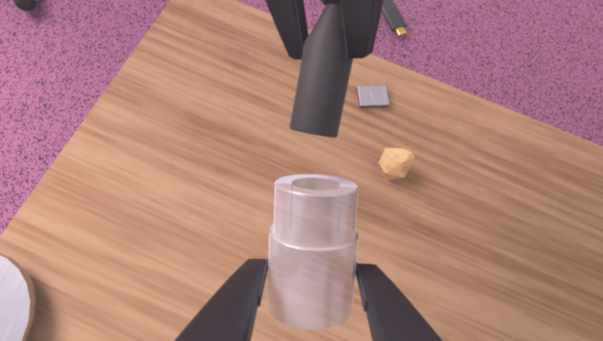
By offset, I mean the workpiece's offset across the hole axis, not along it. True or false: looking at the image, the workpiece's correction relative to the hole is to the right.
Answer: True
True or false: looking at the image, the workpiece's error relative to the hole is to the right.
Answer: False
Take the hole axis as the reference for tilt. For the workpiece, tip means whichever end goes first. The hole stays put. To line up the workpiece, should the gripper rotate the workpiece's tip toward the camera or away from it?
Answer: Rotate the tip 4° away from the camera.
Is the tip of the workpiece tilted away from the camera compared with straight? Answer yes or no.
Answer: no
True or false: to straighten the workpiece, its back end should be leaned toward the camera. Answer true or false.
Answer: true
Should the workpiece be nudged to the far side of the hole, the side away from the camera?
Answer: No
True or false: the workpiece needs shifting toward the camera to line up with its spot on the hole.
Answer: True
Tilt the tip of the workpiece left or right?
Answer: Right
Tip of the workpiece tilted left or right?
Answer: Left
